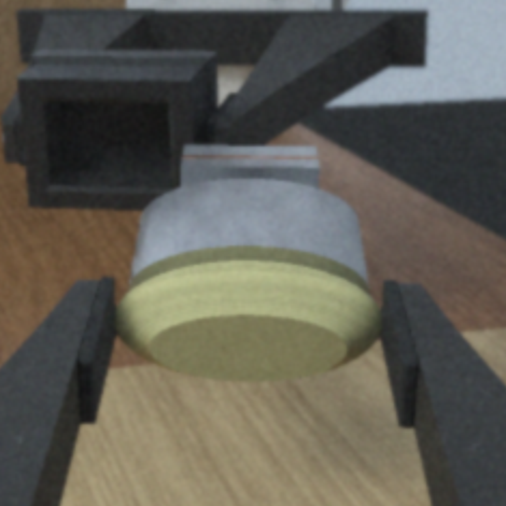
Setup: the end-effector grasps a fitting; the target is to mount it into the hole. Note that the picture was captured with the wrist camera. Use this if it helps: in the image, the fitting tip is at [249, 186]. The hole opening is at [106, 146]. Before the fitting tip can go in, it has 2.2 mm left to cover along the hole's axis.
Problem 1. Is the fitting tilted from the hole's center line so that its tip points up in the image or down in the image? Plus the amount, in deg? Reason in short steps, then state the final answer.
Tip at [249, 186]
50 mm back along its center line: [248, 277]
If it were straight, that would be at [205, 271]
The difference has a component of 5.4 px down in the image
At about 5.5 px/mm, that's 5.4 / 5.5 = 1.0 mm
Its rear end leans asin(1.0 / 50) = 1° that way, so its tip points up in the image
So: Up, 1 degree
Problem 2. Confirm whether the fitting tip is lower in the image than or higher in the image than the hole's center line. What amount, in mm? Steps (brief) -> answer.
Tip at [249, 186], hole at [106, 146]
Gap along the axis ≈ 2.2 mm
Pushed straight in, it lands at [251, 183]
Its miss has a component of 31.3 px down in the image
Scale that way ≈ 4.67 px/mm
Offset = 31.3 / 4.67 = 6.7 mm
So: Lower, 6.7 mm
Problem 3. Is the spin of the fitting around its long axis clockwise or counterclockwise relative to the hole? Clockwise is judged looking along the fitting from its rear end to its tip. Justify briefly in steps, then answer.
Across its tip, its midline runs from [188, 186] to [311, 187]
Matched to the hole, that would run from [188, 188] to [311, 185]
So it's rolled about 2° clockwise
So: Clockwise
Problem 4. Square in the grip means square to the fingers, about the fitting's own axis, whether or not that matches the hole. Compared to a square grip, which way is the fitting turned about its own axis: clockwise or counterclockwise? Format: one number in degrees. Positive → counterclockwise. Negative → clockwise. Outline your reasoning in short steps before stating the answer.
Across its tip, its midline runs from [188, 186] to [311, 187]
Square in the fingers, that would run from [188, 186] to [311, 187]
So it's rolled about 0°
So: 0
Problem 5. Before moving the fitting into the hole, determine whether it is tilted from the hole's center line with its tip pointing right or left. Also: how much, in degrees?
Left, 9 degrees
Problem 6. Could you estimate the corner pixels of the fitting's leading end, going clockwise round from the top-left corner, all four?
[188, 145], [312, 147], [309, 226], [189, 225]
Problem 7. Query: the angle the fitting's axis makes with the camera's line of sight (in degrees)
18 degrees
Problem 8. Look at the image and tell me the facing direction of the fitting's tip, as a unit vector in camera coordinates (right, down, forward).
[0.01, -0.42, 0.91]
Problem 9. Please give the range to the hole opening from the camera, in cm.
26.9 cm
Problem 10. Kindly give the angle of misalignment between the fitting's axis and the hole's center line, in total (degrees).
9 degrees
